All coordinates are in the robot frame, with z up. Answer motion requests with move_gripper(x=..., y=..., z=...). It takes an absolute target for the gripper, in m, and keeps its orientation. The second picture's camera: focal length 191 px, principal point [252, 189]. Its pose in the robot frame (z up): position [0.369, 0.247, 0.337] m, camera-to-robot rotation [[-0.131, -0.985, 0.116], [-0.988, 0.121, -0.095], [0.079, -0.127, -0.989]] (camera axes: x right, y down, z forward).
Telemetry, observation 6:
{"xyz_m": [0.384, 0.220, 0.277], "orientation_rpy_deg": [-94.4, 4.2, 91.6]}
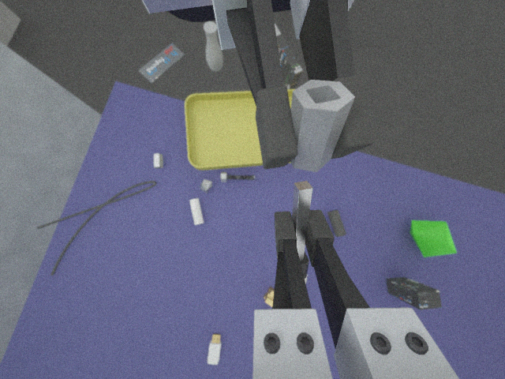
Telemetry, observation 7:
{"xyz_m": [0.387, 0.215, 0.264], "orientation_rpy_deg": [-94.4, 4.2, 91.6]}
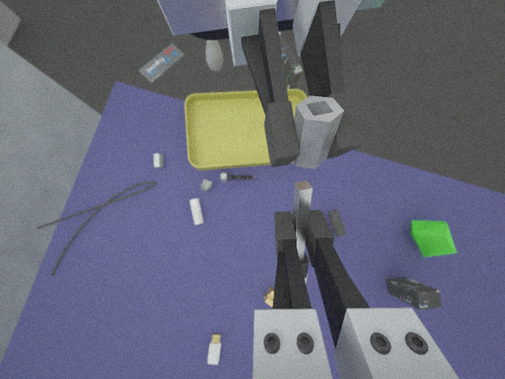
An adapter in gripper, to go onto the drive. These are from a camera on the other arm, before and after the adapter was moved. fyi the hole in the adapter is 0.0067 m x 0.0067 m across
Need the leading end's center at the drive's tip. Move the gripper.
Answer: move_gripper(x=0.376, y=0.217, z=0.259)
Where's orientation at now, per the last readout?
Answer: [-94.4, 4.2, 91.6]
